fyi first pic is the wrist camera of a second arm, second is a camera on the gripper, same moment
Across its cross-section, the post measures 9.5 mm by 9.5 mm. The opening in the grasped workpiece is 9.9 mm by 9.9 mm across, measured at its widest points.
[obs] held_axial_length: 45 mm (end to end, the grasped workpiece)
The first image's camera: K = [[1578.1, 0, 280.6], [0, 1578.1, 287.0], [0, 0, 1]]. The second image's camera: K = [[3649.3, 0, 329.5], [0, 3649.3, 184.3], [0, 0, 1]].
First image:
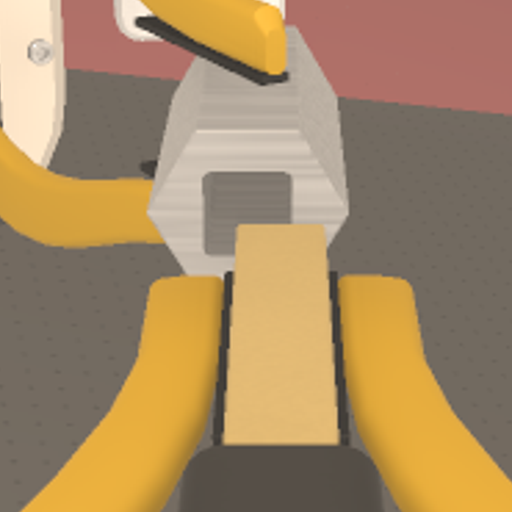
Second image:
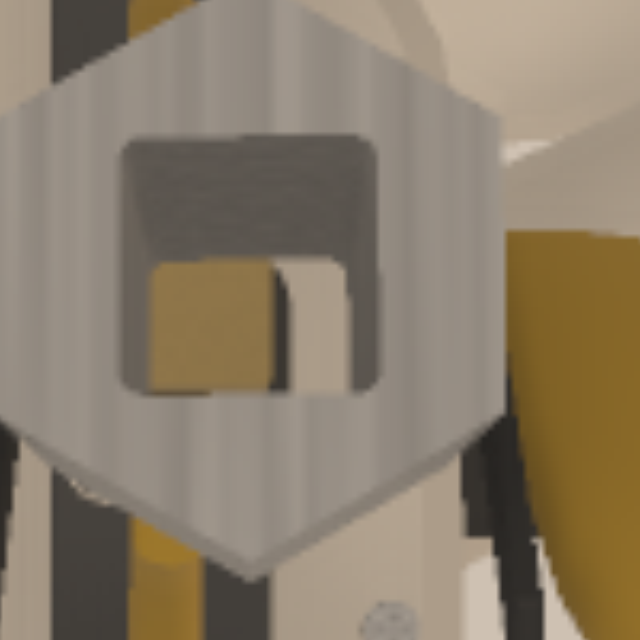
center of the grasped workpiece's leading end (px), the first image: (247, 214)
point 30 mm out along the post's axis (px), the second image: (186, 232)
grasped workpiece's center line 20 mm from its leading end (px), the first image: (251, 156)
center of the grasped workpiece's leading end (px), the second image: (249, 358)
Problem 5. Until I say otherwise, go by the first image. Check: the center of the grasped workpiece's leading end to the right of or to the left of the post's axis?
left
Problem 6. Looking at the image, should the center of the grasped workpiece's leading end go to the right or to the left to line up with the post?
right
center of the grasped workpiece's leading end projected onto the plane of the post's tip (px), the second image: (246, 366)
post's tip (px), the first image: (281, 264)
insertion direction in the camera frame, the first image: [0.00, 0.42, -0.91]
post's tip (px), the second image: (180, 296)
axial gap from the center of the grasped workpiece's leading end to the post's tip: 6 mm
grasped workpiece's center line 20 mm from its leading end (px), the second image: (249, 323)
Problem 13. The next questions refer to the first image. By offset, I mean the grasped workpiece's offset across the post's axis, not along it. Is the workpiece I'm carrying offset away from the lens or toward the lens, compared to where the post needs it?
It's offset toward the lens.
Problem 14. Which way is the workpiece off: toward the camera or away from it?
Toward the camera, 3 mm.
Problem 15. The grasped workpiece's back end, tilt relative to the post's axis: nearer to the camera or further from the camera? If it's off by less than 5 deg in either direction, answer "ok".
ok
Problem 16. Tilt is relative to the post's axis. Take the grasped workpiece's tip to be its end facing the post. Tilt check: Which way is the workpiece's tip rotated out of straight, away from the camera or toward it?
The tip is rotated 2° toward the camera.
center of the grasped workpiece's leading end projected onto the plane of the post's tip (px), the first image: (246, 235)
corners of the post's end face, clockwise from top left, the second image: (88, 206), (270, 205), (271, 387), (88, 388)
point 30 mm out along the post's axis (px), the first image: (281, 166)
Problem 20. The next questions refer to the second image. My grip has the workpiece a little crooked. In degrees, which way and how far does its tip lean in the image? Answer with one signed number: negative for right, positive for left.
-2°
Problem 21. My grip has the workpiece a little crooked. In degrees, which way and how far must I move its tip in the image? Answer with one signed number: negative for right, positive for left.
2°
